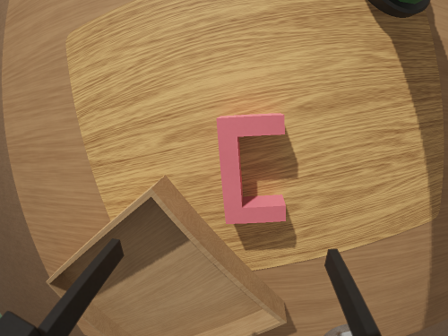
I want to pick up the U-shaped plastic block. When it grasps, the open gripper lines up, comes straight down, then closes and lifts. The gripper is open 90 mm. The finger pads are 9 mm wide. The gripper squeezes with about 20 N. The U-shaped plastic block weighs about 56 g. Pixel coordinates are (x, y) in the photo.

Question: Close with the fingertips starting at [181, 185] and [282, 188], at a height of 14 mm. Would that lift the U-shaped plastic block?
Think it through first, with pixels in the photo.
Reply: Way in: clear.
The fingers overlap it by 11 mm from their tips.
Width at the pads: 15 mm
Once gripped, the pads press on it head-on.
Weight: about 56 g
Center of mass: [245, 169], 19 mm horizontally from the middle of where it's gripped
The pads can hold that.
Answer: Yes
